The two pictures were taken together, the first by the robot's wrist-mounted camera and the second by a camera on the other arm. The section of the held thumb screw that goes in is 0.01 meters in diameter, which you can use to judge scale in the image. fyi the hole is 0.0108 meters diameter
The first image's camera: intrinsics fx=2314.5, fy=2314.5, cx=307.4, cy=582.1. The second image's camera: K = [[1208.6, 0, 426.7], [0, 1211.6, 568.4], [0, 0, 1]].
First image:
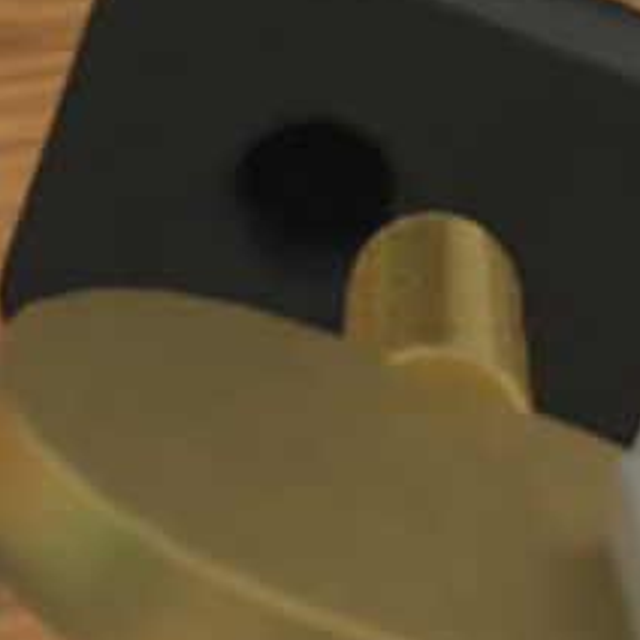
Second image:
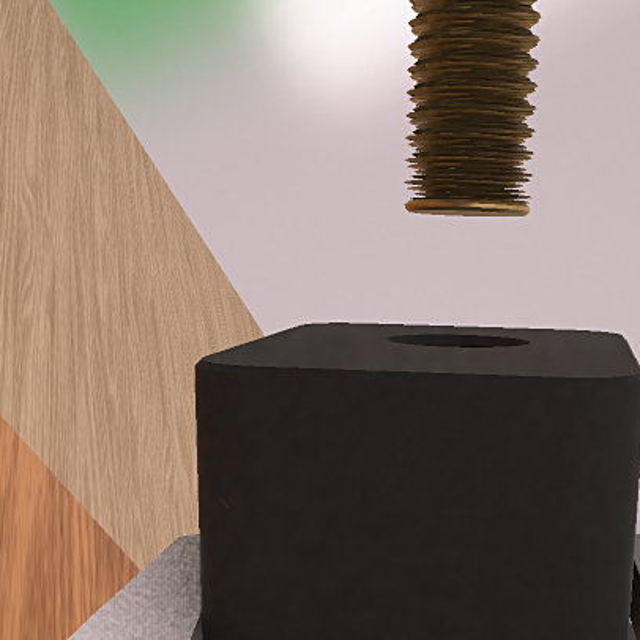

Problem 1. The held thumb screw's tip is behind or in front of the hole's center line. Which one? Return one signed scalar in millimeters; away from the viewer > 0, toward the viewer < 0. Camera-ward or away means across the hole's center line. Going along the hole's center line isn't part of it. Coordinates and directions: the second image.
-7.3
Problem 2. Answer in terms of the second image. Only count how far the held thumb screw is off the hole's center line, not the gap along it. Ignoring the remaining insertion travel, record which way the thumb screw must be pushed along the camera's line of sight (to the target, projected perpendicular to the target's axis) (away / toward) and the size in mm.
Away, 7.3 mm
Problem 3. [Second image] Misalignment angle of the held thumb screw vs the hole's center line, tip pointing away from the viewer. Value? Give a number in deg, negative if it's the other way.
-2
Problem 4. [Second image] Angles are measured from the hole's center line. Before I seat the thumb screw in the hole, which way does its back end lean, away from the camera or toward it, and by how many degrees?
Away from the camera, by 2 degrees.
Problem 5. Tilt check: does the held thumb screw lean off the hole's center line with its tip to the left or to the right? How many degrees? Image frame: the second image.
0°
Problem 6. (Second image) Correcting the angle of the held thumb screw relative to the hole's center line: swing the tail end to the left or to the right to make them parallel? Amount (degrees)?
0°
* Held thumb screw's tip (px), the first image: (432, 291)
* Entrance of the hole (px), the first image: (313, 209)
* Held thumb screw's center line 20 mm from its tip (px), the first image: (433, 421)
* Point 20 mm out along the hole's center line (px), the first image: (307, 325)
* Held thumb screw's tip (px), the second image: (467, 213)
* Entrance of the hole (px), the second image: (457, 340)
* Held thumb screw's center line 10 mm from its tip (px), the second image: (472, 74)
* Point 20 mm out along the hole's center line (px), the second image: (464, 88)
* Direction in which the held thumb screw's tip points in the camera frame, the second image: [-0.03, 0.97, 0.24]
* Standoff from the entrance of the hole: 10.2 mm
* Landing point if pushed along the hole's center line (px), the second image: (463, 348)
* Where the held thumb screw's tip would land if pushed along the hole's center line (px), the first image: (428, 234)
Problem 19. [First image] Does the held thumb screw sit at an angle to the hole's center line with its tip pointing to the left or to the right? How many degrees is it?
1° right
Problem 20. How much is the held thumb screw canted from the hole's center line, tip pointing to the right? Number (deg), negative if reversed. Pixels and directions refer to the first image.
+1
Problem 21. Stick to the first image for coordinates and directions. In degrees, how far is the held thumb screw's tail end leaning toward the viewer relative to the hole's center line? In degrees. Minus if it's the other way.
+1
